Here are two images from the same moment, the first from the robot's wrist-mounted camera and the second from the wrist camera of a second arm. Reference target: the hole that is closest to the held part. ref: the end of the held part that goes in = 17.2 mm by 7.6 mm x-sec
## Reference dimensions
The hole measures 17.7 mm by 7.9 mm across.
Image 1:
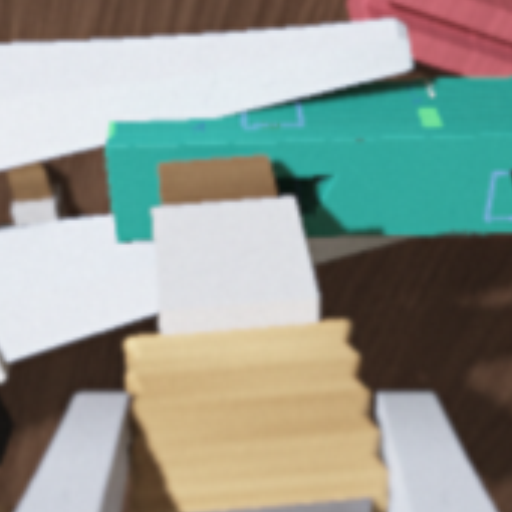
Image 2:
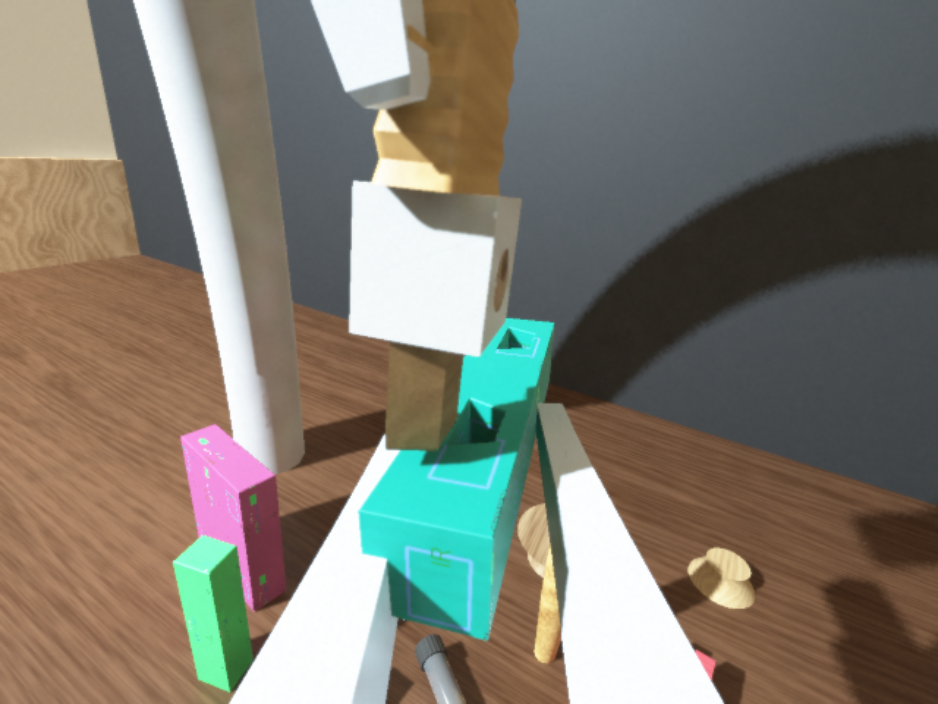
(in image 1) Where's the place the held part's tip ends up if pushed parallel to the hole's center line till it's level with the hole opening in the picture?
(213, 165)

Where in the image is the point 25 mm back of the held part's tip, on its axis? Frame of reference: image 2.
(438, 284)

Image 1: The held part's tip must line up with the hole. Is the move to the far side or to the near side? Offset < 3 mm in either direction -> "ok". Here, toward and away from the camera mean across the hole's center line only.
far side

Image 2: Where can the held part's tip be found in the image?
(426, 431)

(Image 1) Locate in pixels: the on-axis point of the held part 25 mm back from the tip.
(229, 285)

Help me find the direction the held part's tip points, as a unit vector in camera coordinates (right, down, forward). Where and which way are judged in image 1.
[-0.08, -0.65, 0.76]

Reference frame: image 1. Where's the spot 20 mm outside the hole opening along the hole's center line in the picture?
(288, 274)

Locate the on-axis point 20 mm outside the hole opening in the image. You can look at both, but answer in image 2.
(482, 321)

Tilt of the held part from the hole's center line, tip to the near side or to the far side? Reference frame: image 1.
near side

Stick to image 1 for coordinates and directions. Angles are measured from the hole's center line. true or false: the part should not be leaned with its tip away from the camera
false

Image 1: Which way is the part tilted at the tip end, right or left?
Left

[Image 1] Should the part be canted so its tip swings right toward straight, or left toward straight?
Right

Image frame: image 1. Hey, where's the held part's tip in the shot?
(213, 177)

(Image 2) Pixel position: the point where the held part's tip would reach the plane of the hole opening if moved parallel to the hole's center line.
(426, 448)

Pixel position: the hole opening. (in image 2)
(479, 422)

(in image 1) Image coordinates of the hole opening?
(280, 198)

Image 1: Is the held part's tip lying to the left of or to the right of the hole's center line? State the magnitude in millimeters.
10.5 mm left

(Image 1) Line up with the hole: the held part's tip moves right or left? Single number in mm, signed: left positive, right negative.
-10.5

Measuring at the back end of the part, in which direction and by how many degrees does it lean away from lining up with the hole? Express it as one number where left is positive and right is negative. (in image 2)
-5°

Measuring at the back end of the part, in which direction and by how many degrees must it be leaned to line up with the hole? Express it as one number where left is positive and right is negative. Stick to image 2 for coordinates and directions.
+5°

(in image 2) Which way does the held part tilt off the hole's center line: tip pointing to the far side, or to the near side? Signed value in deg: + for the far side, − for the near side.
-3
